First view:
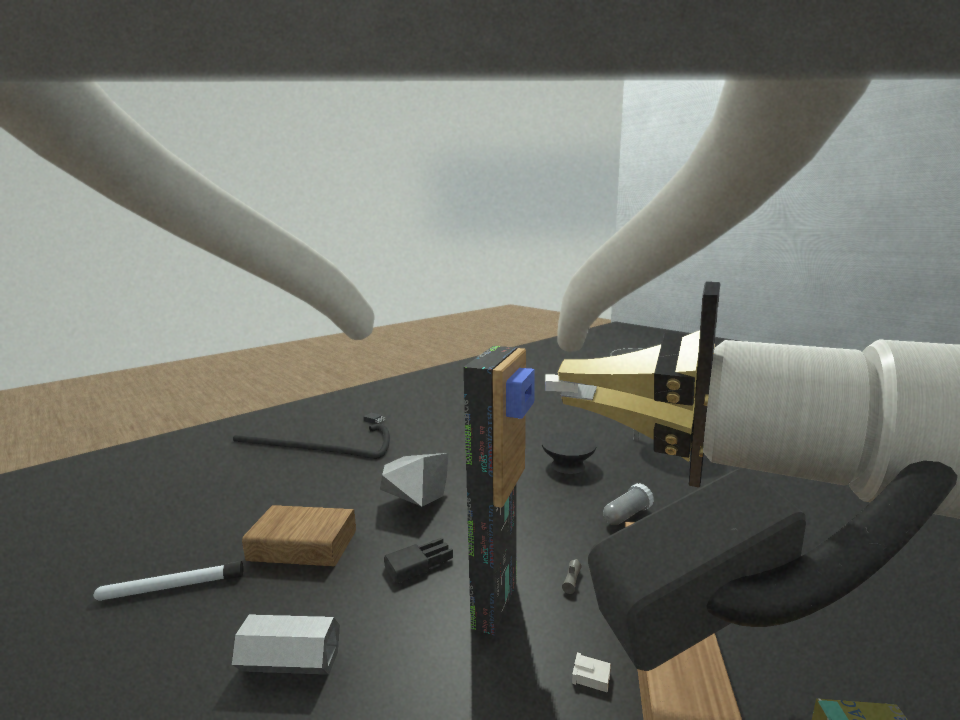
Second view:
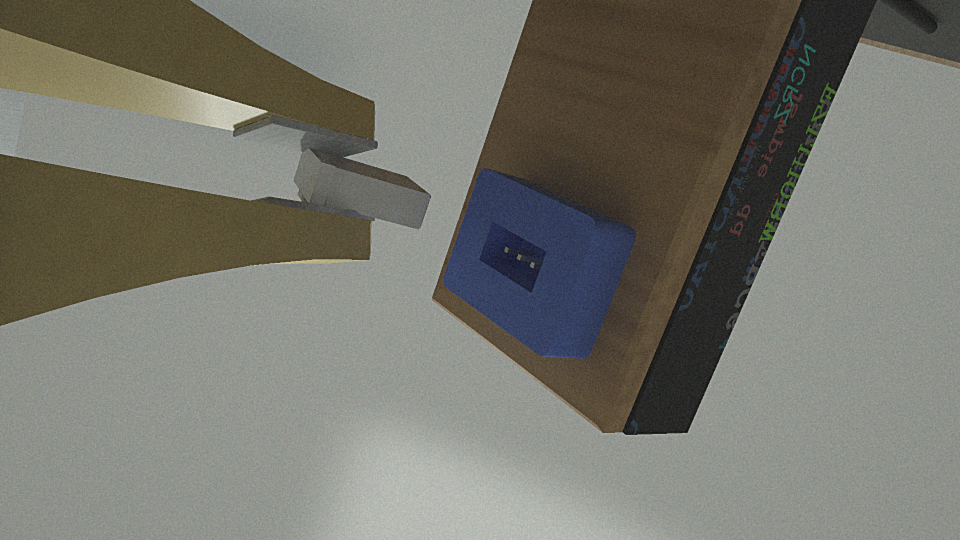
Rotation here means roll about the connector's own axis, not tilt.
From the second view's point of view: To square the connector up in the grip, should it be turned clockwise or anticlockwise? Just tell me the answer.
anticlockwise

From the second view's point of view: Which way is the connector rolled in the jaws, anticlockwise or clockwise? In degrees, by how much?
clockwise, 24°

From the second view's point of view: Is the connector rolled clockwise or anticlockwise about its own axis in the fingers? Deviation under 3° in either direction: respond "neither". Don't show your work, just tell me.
clockwise

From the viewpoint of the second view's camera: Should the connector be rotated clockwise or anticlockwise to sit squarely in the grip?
anticlockwise
